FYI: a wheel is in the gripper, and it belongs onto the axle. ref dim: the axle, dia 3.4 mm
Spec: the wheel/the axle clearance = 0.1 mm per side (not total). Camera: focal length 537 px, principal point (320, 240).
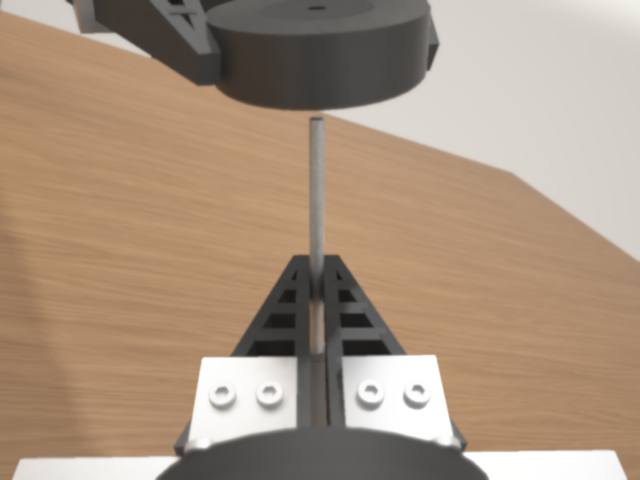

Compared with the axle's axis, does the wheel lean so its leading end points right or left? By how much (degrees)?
3 degrees right

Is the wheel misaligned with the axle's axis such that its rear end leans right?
no

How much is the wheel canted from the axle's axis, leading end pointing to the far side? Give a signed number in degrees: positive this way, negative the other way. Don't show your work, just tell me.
9

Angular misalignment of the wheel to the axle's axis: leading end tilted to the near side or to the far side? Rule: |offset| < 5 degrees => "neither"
far side

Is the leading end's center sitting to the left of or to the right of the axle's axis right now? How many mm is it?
0.5 mm right
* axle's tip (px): (316, 117)
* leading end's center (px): (319, 75)
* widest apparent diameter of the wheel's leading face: 212 px
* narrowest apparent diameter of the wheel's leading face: 63 px
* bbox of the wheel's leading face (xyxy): [214, 48, 425, 112]
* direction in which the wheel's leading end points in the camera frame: [0.04, 0.83, 0.55]
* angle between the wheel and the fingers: 73 degrees
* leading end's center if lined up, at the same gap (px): (317, 74)
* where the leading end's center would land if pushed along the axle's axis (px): (319, 118)
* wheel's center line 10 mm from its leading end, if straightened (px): (319, 22)
